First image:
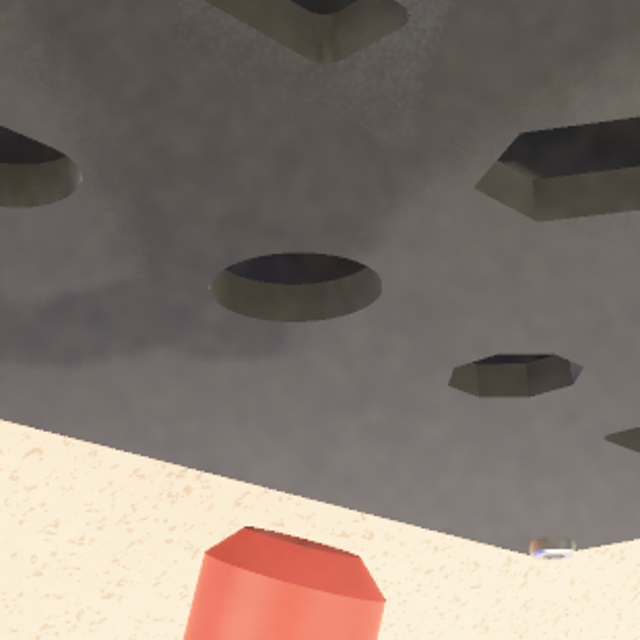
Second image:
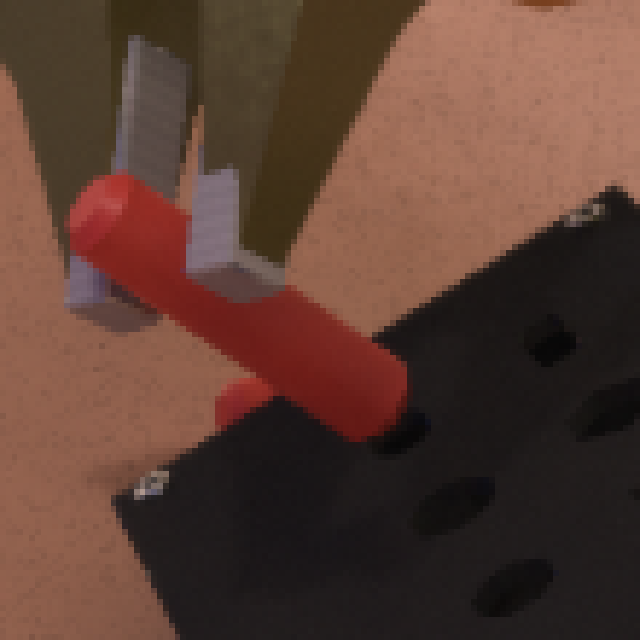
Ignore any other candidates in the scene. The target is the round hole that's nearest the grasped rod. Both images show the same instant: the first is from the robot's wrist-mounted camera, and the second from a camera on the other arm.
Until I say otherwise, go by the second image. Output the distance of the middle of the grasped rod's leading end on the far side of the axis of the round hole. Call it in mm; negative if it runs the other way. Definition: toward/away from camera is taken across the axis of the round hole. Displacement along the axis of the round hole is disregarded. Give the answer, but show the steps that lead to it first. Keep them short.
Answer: The second image: tip at (388, 409), round hole at (452, 506)
The first image: tip at (302, 541), round hole at (296, 289)
Let g be the gap along the axis, d the offset away from the second image's camera, and s the offset to the right in the second image
s ≈ -0.5 mm
In the second image it looks 11.7 mm out along the axis: 0.88 g + 0.48 d = 11.7
In the first image it looks 12.9 mm out along the axis: 0.92 g - 0.3 d - 0.26 s = 12.9
Solving: g = 13.7 mm, d = -0.7 mm
=> -0.7

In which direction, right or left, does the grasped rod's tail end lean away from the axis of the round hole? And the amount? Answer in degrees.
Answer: 22° left

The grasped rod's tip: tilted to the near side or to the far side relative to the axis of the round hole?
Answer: Far side

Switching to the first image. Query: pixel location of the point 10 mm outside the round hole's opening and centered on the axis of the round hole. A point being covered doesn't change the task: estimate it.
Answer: (299, 466)

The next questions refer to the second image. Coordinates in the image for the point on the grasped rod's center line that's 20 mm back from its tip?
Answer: (238, 307)

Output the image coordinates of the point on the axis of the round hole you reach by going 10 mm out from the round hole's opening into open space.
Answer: (407, 432)

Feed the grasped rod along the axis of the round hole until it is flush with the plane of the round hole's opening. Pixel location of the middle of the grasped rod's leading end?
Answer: (449, 511)

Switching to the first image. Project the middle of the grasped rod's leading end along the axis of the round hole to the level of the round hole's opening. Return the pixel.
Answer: (297, 294)

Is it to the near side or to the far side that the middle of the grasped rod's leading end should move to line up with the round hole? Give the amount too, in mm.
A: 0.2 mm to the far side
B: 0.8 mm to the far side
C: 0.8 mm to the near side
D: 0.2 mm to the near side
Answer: C
